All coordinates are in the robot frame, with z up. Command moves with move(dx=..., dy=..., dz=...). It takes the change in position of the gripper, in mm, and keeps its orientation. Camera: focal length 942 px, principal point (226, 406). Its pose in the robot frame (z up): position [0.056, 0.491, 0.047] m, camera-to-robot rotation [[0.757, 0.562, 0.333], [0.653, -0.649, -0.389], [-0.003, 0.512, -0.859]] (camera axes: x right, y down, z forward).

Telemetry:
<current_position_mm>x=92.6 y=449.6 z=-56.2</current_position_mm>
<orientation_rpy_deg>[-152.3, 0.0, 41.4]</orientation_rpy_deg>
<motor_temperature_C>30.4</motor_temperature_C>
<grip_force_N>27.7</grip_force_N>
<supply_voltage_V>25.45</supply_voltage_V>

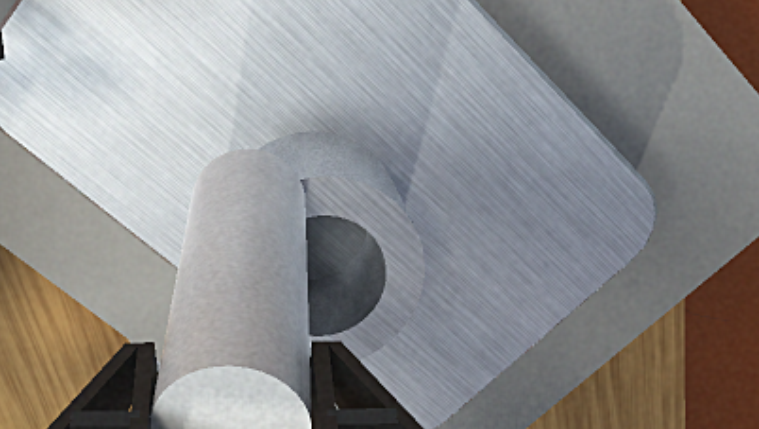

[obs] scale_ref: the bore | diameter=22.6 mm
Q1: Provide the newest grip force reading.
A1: 27.7 N
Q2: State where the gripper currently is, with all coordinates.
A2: x=92.6 y=449.6 z=-56.2
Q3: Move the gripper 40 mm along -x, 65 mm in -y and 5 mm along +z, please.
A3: move(dx=-40.0, dy=-65.0, dz=5.0)
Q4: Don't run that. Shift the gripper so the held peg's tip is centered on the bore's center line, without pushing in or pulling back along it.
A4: move(dx=18.8, dy=-2.1, dz=0.0)
